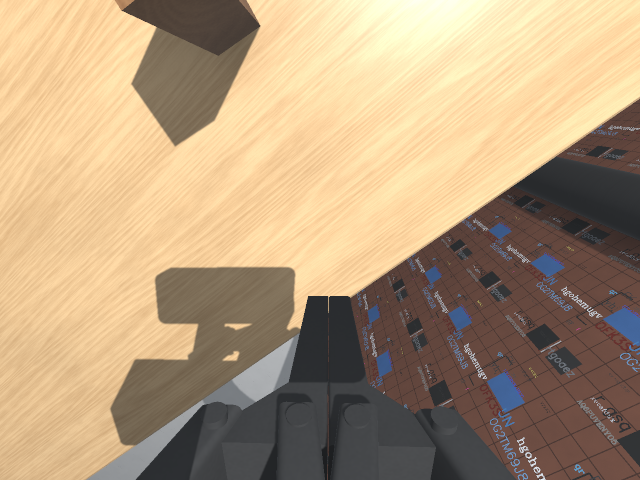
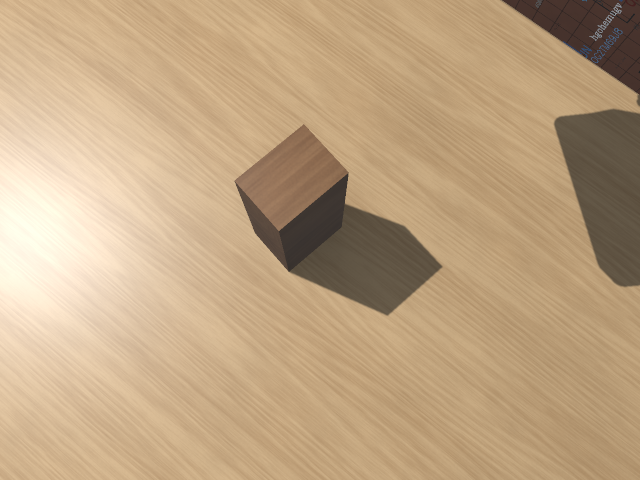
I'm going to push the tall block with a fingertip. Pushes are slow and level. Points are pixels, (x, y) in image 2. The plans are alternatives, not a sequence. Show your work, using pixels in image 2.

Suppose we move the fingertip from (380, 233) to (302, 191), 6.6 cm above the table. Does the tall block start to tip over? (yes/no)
Center of mass: (295, 207)
The push is 6.6 cm up, and the edge of the base is 1.4 cm past the center of mass.
Tipping takes table friction over about 0.2, and most tables have more.
Answer: yes

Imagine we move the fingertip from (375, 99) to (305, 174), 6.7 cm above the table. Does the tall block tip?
Center of mass: (295, 207)
The push is 6.7 cm up, and the edge of the base is 1.7 cm past the center of mass.
Tipping takes table friction over about 0.3, and most tables have more.
Answer: Yes
